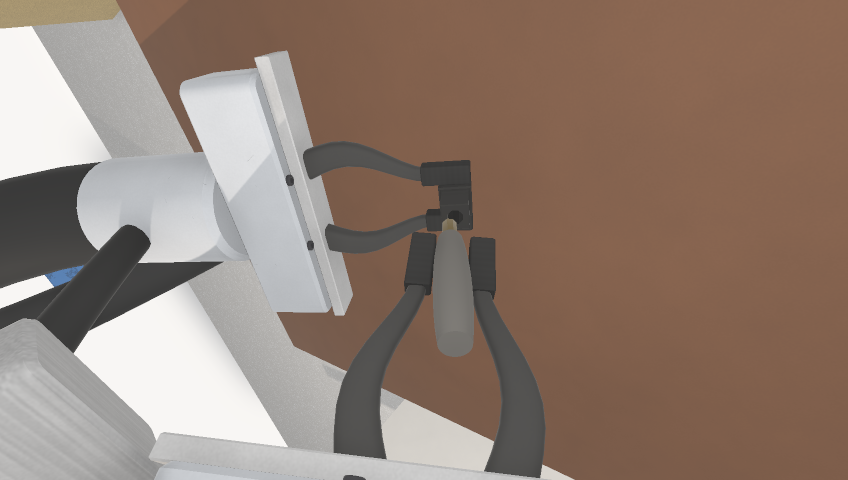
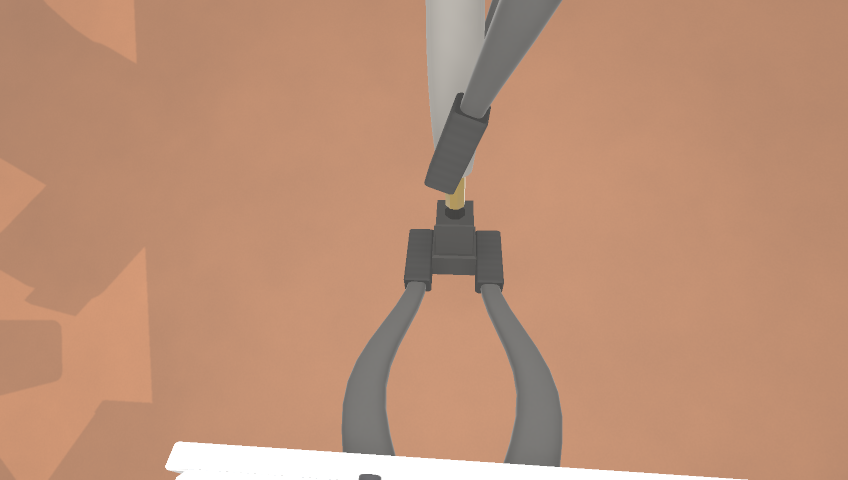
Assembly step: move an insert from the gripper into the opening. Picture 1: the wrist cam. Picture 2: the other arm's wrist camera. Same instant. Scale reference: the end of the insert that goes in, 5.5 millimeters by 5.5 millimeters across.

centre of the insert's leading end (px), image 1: (449,224)
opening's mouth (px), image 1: (455,217)
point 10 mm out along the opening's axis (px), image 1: (454,229)
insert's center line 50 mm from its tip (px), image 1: (453,306)
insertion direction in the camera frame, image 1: [0.08, -0.54, 0.84]
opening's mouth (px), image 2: (455,212)
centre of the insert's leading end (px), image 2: (455,203)
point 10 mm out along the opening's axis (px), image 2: (455,187)
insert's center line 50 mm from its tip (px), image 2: (455,14)
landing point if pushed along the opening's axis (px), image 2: (454,217)
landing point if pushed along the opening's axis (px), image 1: (449,217)
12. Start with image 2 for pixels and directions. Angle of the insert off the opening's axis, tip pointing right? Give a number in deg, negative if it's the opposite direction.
1
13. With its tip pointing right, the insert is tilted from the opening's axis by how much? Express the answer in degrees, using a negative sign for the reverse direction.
1
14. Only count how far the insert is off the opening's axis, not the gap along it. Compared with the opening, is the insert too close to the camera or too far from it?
Too close
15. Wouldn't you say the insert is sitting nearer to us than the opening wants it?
Yes
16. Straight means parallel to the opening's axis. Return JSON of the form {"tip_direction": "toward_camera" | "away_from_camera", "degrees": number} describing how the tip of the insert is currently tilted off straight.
{"tip_direction": "toward_camera", "degrees": 3}
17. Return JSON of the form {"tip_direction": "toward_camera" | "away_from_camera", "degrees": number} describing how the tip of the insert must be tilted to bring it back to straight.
{"tip_direction": "away_from_camera", "degrees": 3}
